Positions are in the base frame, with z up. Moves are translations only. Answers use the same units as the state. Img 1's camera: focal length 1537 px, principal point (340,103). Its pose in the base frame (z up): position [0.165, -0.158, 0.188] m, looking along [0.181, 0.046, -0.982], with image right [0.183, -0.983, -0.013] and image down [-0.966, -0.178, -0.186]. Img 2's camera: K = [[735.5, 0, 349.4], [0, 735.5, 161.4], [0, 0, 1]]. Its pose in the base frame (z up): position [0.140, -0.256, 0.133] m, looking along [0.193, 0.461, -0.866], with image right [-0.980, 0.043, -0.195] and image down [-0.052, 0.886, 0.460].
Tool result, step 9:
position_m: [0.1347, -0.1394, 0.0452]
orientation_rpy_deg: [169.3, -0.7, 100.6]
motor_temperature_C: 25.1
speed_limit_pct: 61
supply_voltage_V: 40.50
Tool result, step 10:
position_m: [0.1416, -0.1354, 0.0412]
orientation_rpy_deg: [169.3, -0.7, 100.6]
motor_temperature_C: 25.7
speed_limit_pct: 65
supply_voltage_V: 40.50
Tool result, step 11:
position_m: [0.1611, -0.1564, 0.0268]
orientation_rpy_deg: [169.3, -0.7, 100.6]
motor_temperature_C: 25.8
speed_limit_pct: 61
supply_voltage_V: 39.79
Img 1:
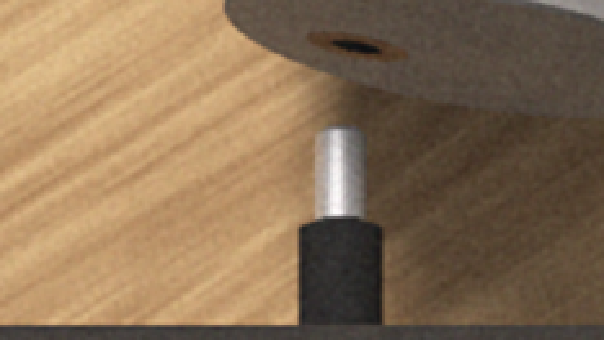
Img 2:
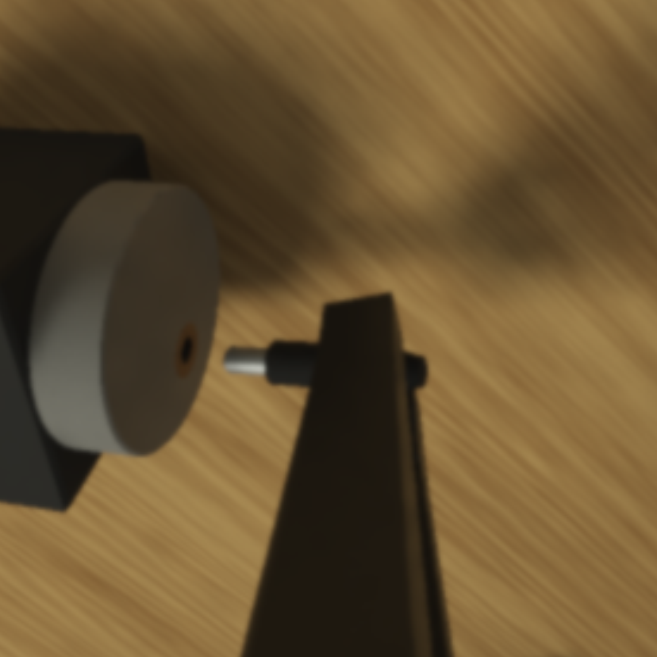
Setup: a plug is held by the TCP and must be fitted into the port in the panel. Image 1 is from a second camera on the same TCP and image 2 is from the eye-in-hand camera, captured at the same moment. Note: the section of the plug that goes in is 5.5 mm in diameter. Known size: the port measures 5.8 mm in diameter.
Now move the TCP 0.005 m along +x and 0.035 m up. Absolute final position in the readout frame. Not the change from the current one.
[0.1661, -0.1564, 0.0618]

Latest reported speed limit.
61%

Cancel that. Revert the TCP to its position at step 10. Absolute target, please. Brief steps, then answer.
Now at [0.1611, -0.1564, 0.0268]
Move by [-0.0195, 0.0210, 0.0144]
x: 0.1611 - 0.0195 = 0.1416
y: -0.1564 + 0.0210 = -0.1354
z: 0.0268 + 0.0144 = 0.0412
So: [0.1416, -0.1354, 0.0412]
